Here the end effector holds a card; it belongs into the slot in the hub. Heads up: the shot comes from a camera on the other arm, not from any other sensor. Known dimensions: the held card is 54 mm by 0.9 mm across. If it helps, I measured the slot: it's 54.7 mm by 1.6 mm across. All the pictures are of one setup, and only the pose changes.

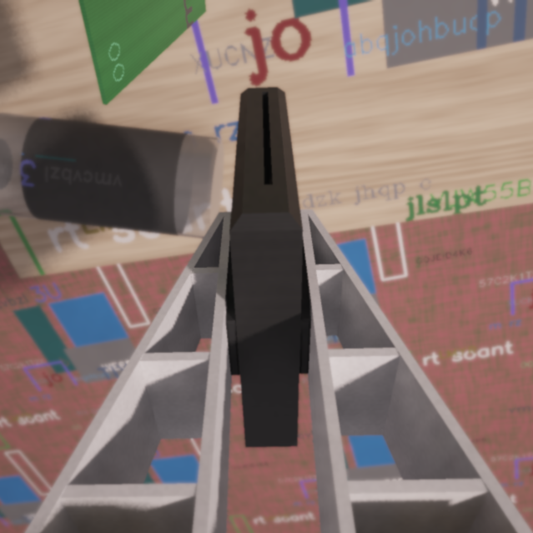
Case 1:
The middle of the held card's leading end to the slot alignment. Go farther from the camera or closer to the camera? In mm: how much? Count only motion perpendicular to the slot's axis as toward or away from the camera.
4 mm closer
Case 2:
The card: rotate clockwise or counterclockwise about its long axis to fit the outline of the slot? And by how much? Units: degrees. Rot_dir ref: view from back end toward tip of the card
15 degrees counterclockwise

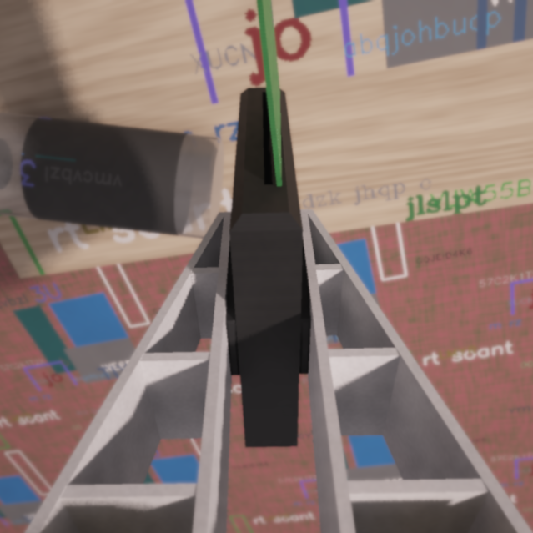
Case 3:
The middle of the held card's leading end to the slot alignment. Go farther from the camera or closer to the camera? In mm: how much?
2 mm farther
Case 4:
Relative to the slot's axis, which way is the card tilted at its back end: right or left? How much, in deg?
5 degrees left
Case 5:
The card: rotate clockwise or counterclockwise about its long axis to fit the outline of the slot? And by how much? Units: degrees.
2 degrees counterclockwise

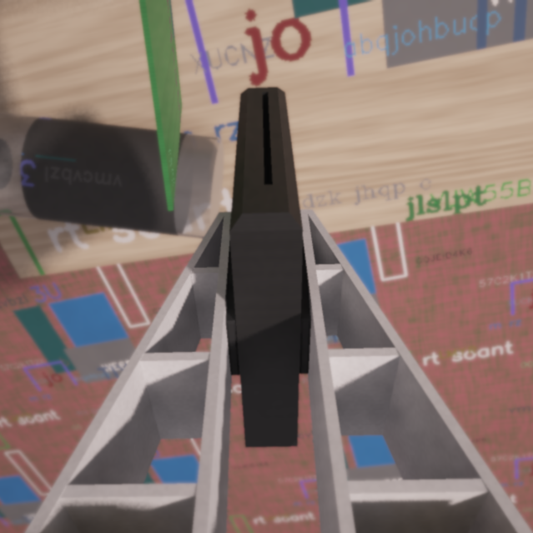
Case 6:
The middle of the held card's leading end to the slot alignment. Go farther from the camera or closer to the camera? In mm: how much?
9 mm farther
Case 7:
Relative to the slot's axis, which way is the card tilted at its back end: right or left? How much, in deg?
1 degree right
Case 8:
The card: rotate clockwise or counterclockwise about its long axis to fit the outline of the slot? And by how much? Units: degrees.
5 degrees clockwise
